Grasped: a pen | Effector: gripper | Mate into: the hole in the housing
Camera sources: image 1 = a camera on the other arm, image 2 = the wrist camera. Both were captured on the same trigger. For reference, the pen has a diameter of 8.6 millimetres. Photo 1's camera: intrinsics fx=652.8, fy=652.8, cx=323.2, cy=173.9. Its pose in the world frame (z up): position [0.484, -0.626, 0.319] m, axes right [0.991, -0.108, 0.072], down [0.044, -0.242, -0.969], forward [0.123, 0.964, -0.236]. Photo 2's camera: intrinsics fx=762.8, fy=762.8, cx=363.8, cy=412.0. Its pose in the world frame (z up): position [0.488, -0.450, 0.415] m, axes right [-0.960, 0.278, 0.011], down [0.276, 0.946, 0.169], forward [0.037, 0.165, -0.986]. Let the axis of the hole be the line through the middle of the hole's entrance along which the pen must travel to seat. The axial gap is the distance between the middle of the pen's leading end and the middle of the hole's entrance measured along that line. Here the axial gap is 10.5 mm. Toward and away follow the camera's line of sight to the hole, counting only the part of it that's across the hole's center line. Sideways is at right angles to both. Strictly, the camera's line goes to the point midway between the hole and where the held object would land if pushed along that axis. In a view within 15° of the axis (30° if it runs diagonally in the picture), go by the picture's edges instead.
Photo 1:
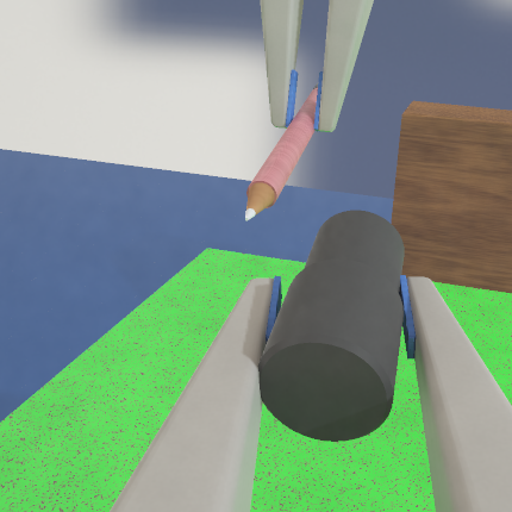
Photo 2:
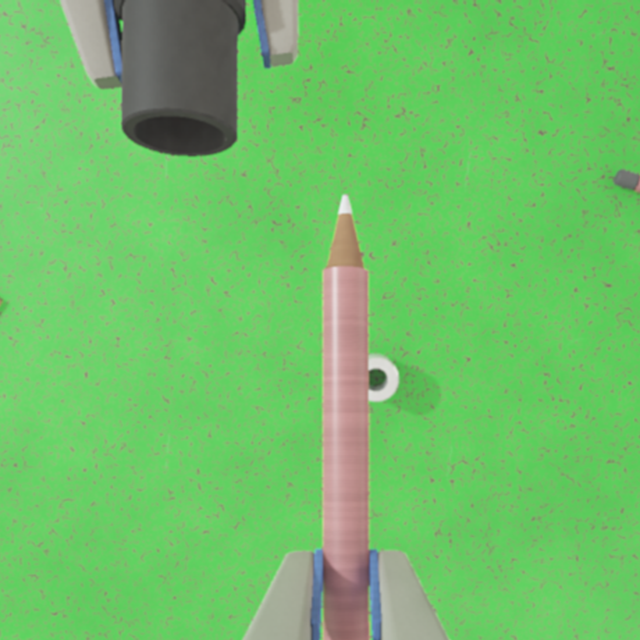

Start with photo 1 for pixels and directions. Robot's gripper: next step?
Shift the pen 28.1 mm right and 11.8 mm closer to the camera. Then push it straight in.
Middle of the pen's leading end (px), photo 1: (246, 219)
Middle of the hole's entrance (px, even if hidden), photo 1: (359, 248)
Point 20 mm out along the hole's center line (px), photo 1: (369, 208)
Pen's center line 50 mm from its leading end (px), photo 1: (291, 146)
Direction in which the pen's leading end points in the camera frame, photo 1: [-0.18, 0.41, -0.89]
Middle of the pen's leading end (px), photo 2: (345, 195)
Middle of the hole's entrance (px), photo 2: (180, 135)
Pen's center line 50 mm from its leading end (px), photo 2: (346, 463)
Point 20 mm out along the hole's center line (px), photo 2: (179, 242)
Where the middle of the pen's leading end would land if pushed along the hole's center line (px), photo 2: (345, 141)
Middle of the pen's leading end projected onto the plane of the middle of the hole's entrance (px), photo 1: (234, 240)
